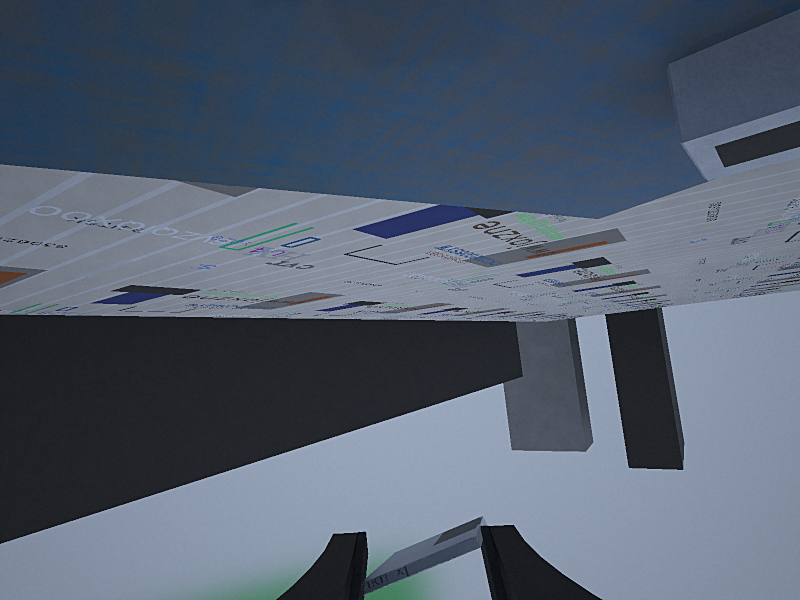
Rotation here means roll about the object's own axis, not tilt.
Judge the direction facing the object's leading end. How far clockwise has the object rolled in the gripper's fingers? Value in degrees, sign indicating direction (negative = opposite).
19
